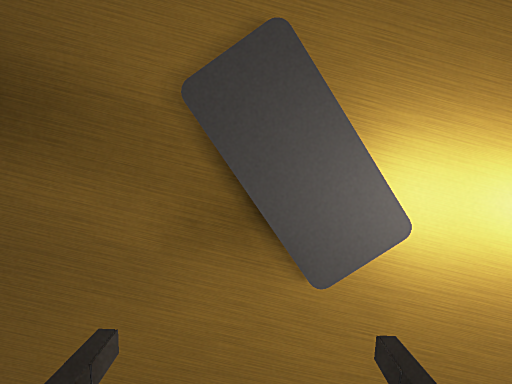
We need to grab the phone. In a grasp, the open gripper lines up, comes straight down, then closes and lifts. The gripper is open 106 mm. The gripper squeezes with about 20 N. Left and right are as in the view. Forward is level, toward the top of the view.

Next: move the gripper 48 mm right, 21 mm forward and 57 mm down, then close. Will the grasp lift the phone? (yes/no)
no
